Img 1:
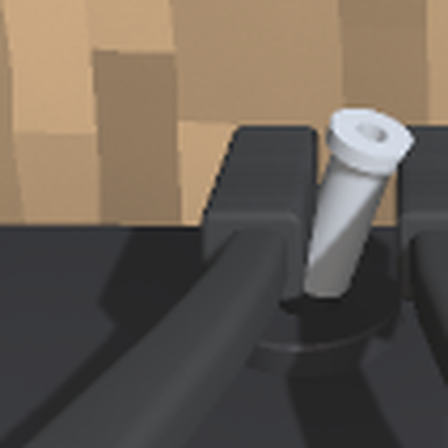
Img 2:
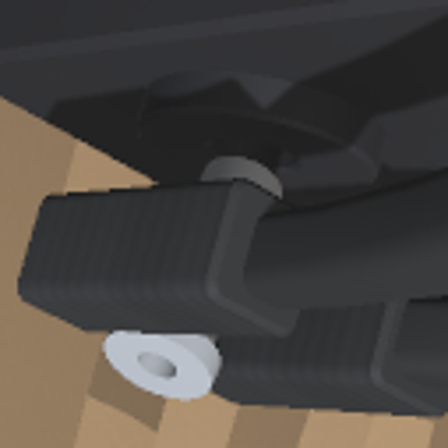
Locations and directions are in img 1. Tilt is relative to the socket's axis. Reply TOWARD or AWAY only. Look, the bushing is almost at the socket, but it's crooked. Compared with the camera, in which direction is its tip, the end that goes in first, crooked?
AWAY

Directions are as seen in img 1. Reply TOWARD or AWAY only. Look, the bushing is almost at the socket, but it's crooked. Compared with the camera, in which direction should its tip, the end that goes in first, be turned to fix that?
TOWARD

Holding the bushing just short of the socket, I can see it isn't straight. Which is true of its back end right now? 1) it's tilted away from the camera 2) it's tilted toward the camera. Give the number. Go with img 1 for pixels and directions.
2

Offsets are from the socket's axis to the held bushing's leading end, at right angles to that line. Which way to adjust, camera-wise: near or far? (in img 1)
Far.

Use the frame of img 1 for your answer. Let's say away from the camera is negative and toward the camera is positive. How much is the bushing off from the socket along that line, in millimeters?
+1.1 mm

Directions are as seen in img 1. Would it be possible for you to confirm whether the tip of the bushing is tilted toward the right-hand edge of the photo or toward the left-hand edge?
It is tilted toward the left-hand edge.

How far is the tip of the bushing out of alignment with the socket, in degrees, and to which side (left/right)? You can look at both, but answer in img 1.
19 degrees, left

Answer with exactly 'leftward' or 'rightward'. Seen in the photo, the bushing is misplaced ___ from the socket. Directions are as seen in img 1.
rightward

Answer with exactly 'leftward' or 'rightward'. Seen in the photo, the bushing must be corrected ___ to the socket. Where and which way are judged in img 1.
leftward
